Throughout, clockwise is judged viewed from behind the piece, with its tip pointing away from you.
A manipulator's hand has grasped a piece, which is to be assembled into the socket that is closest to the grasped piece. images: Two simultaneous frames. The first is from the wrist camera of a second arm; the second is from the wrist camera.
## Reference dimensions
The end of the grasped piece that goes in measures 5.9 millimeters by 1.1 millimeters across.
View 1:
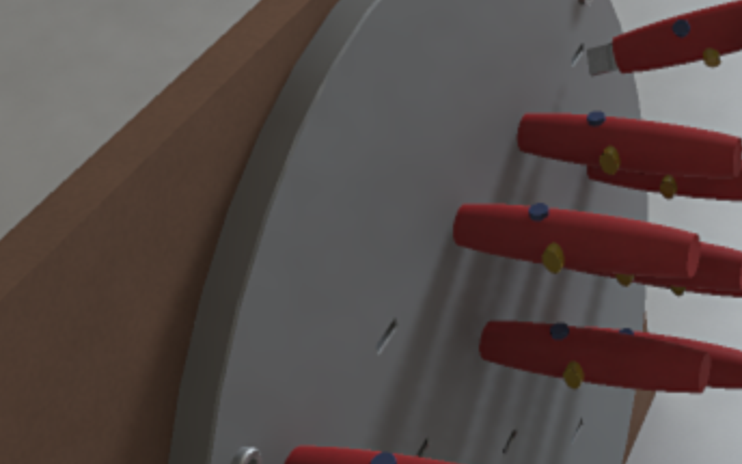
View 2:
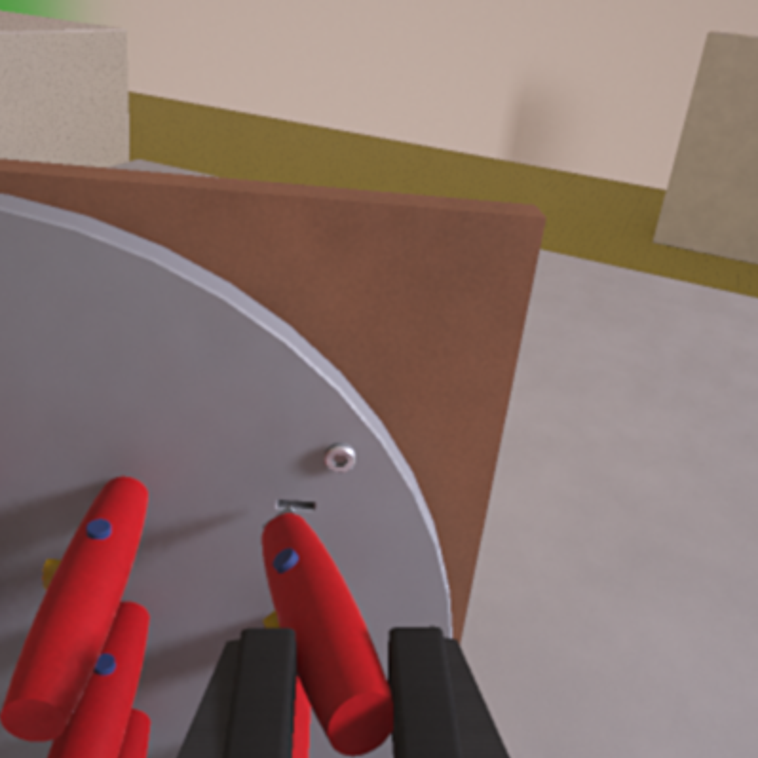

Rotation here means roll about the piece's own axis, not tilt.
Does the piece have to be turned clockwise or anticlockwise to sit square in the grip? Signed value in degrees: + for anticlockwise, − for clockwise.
-33.4
